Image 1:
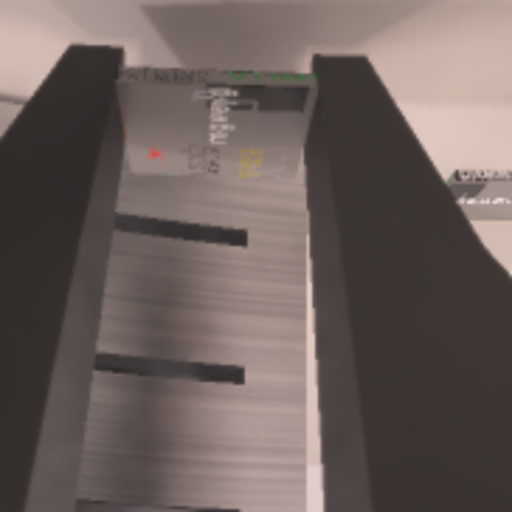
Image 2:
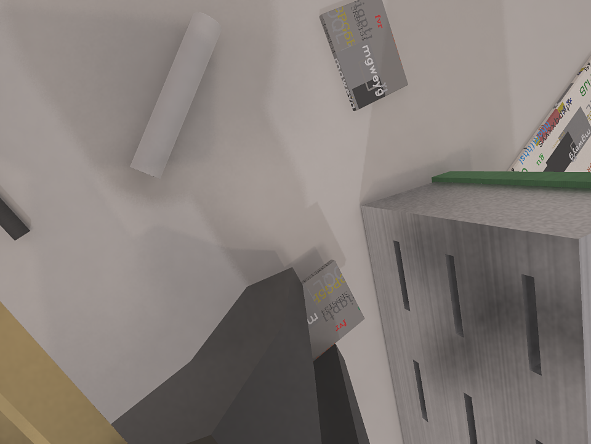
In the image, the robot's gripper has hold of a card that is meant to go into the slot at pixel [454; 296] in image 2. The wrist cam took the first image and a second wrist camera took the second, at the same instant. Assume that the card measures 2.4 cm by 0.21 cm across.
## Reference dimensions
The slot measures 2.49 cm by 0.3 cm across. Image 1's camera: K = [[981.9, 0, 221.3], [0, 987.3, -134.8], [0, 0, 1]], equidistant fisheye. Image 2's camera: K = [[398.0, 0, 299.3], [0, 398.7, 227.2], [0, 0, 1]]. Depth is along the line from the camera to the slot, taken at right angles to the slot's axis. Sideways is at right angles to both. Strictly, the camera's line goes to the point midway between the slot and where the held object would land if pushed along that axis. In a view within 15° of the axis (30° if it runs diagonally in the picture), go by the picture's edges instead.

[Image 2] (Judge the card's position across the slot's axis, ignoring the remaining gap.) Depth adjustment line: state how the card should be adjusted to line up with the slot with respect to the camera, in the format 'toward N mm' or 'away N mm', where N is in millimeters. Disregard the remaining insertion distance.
toward 23 mm

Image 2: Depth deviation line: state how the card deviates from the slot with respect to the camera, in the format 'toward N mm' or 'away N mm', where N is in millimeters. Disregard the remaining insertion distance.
away 23 mm

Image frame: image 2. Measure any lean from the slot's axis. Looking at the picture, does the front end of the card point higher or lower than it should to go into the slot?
higher

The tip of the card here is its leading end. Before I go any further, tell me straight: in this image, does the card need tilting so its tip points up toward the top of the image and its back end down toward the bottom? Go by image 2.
No

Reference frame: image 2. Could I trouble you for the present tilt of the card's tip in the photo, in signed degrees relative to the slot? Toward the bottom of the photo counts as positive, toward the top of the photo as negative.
-14°

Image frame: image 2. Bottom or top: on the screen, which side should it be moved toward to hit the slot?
bottom

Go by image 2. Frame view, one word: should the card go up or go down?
down

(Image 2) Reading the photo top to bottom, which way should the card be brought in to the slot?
Toward the bottom

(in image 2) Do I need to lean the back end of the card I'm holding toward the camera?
Yes.
